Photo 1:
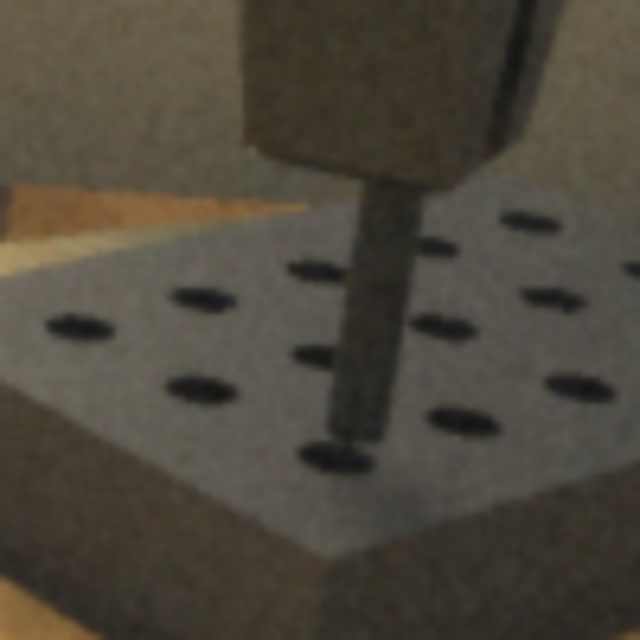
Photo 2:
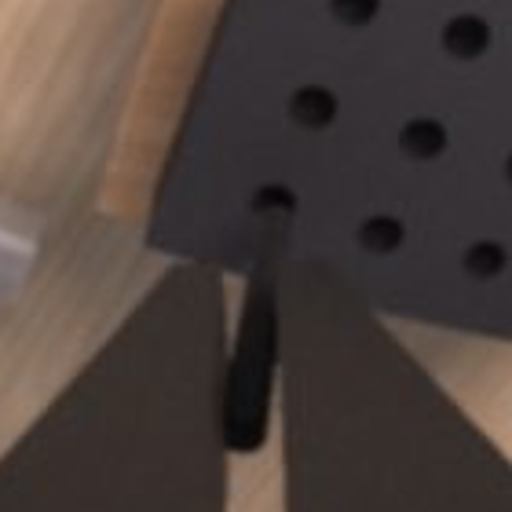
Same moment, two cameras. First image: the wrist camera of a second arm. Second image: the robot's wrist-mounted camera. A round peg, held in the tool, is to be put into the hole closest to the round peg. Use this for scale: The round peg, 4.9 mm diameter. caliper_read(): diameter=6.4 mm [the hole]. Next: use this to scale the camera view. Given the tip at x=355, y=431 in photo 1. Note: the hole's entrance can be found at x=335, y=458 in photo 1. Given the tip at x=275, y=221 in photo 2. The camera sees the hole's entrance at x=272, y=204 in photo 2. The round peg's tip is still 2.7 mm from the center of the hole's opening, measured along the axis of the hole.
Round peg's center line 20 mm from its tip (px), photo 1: x=391, y=201
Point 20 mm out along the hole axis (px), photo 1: x=378, y=225
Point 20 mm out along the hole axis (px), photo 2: x=275, y=282
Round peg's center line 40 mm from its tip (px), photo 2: x=246, y=406
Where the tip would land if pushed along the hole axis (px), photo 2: x=274, y=212
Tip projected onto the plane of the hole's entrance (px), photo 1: x=350, y=461

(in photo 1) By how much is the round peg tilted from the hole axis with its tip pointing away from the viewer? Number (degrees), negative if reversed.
5

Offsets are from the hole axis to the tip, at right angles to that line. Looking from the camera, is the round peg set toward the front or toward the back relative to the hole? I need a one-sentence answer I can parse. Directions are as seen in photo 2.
It is set toward the back.

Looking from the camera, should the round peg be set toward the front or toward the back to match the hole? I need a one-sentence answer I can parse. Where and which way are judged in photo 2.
It should be set toward the front.
